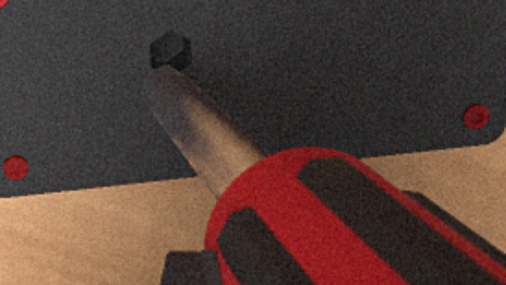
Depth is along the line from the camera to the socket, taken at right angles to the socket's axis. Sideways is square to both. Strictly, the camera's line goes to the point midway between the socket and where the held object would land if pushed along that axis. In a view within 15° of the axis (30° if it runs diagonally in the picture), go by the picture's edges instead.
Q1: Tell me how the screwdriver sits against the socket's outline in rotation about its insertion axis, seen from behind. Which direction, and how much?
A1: Clockwise, 8.3 degrees
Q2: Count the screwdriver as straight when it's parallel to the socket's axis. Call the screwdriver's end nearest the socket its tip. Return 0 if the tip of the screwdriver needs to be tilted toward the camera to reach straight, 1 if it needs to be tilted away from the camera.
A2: 0
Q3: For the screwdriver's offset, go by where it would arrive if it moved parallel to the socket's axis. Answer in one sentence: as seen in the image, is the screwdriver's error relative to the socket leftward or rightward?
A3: Its error is leftward.
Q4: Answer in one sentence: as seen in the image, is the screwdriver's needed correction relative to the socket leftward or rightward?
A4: Its needed correction is rightward.
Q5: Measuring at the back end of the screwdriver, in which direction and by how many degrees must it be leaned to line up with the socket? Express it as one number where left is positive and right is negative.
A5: +3.4°
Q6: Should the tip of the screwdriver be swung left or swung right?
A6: It should be swung right.
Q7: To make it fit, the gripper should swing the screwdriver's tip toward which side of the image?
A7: Right
